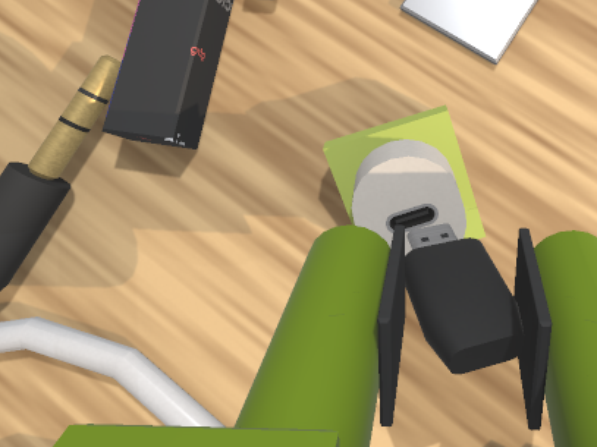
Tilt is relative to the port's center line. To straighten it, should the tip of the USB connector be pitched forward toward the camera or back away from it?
The tip should be pitched back away from the camera.
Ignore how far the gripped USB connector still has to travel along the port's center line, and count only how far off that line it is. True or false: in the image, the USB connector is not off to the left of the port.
True
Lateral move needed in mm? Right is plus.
-2.8 mm
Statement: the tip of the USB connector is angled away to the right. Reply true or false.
false
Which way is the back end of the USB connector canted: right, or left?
It's canted right.
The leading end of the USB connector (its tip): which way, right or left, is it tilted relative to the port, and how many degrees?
Left, 12°
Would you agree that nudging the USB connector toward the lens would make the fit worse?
Yes
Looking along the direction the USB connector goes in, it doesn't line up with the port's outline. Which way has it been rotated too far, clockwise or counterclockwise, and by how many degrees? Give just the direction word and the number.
clockwise 16
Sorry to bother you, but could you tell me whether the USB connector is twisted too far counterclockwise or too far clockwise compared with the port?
Clockwise
